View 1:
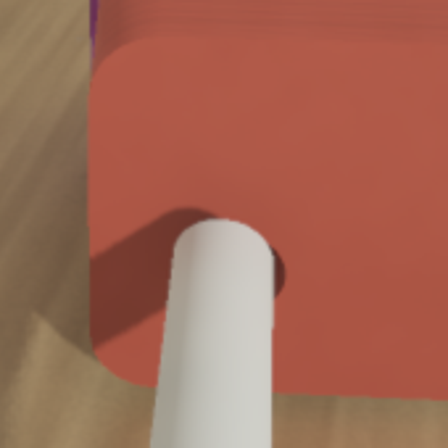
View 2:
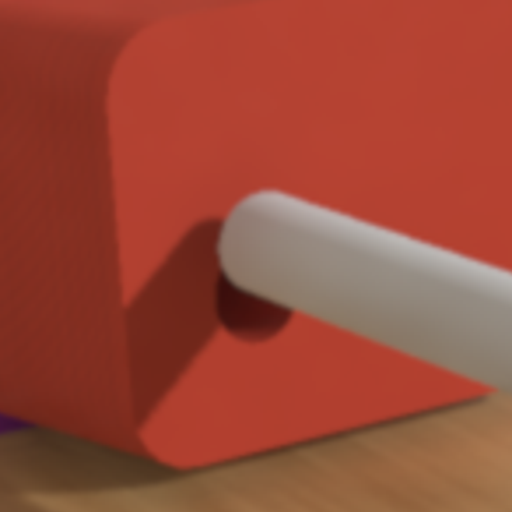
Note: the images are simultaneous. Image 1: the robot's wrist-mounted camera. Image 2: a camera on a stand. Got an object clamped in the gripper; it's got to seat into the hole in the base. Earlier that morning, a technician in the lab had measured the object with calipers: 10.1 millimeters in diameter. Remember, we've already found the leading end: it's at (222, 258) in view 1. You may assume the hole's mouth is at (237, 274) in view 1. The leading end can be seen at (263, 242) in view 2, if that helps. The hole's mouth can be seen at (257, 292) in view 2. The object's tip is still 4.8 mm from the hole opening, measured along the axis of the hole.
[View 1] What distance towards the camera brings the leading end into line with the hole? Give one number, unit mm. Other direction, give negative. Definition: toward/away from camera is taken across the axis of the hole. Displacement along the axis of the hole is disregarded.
-6
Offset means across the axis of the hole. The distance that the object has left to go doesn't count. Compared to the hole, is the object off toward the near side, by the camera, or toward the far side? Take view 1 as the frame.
Toward the near side, 6 mm.
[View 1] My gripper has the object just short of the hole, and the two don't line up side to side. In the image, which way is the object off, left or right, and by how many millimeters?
Left, 1 mm
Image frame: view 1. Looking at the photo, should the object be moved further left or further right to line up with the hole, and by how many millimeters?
Further right, 1 mm
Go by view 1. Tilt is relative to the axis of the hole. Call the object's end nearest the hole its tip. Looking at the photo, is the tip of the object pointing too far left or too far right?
It's pointing too far right.
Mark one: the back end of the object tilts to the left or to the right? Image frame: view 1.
left
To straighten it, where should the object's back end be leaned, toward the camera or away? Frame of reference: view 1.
It should be leaned toward the camera.
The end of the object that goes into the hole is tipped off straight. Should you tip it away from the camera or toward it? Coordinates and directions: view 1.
away
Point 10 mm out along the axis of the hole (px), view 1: (244, 347)
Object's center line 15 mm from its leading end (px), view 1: (214, 382)
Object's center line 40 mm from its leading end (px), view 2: (485, 324)
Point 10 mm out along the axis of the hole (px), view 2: (316, 306)
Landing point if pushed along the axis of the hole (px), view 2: (236, 236)
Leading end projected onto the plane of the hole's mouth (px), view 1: (220, 227)
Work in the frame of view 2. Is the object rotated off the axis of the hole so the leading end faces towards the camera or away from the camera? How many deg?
Away, 4°
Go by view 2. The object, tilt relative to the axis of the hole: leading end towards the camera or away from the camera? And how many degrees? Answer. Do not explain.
Away, 4°
